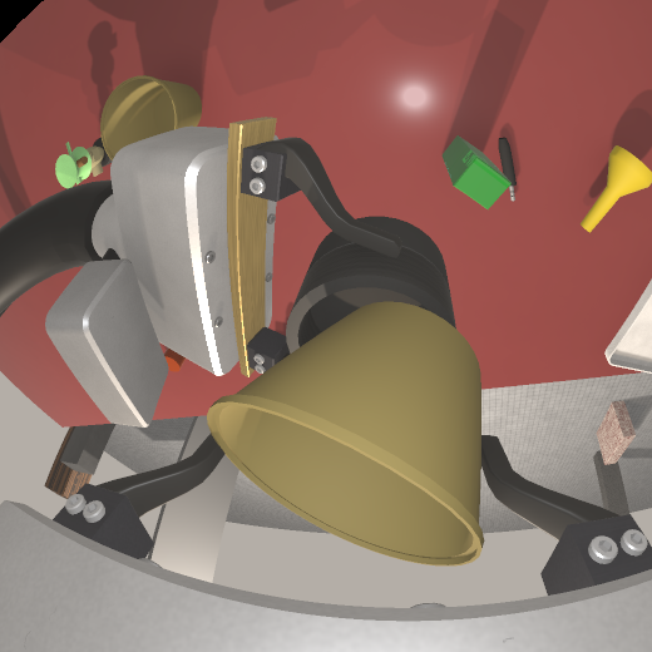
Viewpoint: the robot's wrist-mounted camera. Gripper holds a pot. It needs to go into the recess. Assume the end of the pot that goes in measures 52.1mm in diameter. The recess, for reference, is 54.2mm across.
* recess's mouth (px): (370, 348)
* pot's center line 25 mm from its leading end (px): (376, 422)
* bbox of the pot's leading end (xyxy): [338, 302, 480, 416]
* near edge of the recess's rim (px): (370, 287)
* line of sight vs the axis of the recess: 46 deg
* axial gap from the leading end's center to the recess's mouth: 9.7 mm
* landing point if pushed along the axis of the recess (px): (405, 346)
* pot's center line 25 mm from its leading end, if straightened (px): (405, 430)
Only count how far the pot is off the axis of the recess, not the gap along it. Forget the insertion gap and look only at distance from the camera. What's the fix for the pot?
Move it away from the camera.
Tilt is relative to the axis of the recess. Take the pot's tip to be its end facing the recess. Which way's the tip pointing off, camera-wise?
Away from the camera.
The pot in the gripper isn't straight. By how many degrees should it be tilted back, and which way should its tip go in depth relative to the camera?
3°, tip toward the camera
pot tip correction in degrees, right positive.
-20
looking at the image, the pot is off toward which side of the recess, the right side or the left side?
the right side
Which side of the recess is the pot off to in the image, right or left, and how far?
Right, 12.8 mm
